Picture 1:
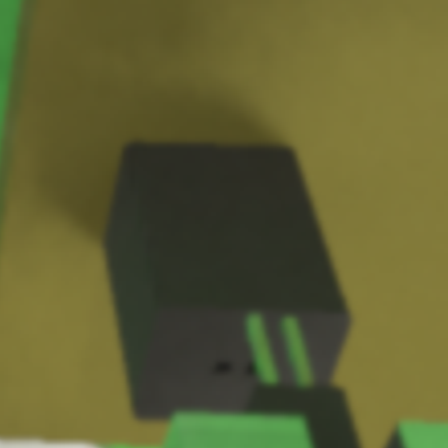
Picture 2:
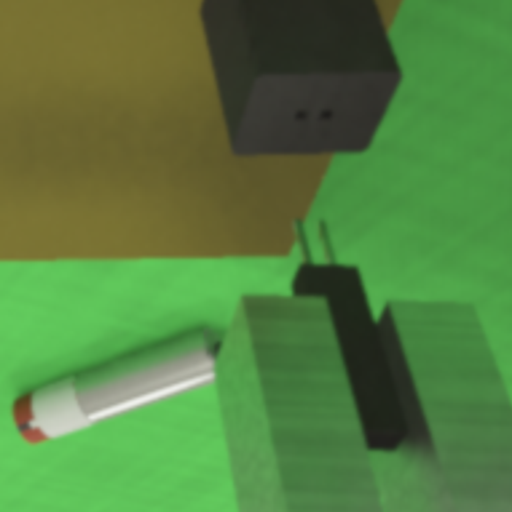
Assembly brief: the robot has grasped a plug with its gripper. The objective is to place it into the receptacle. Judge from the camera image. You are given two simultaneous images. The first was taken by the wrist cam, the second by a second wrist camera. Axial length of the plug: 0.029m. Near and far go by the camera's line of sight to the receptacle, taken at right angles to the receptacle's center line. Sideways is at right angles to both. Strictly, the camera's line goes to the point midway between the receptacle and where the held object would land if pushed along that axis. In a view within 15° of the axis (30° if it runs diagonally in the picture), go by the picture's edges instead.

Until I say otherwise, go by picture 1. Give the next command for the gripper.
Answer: Tilt the plug's rear end 7° toward the viewer, pivoting on its tip. Move the plug 3.1 mm to the left and 10.1 mm away from the viewer. Then guide it straight in.
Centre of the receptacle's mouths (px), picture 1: (238, 369)
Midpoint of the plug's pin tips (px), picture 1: (270, 319)
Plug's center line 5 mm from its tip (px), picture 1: (283, 369)
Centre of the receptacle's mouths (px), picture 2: (313, 115)
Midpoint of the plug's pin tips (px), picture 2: (308, 221)
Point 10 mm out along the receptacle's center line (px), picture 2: (334, 186)
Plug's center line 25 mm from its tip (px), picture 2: (359, 403)
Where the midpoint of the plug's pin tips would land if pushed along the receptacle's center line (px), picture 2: (296, 178)
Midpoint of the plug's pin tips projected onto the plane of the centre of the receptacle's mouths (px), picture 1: (255, 267)
